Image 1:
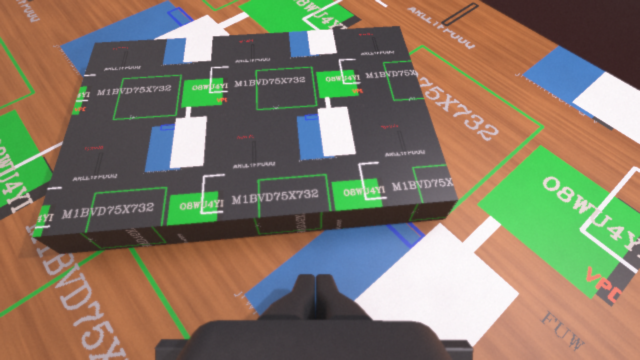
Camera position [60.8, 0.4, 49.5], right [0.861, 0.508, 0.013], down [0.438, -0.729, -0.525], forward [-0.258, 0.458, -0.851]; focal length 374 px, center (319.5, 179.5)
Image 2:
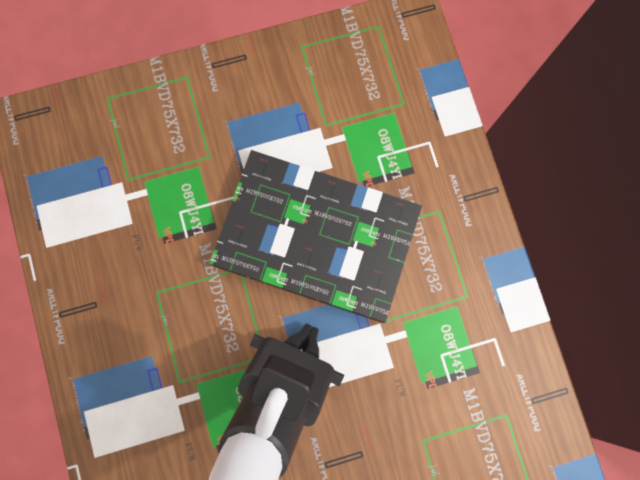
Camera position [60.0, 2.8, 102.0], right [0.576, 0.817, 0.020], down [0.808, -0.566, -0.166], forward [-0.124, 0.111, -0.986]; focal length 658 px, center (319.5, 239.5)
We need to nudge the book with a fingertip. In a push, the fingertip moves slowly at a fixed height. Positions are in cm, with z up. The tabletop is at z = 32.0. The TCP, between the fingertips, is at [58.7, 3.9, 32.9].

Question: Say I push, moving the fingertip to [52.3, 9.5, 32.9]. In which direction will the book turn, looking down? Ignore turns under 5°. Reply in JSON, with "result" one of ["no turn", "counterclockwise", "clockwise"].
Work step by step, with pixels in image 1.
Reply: The push goes from [315, 298] to [266, 149].
In image 1, it goes mostly up.
The center of mass is at [254, 123].
The push's line passes through the center of mass.
Pushing up, through the center of mass, slides it with almost no turn.
Answer: {"result": "no turn"}
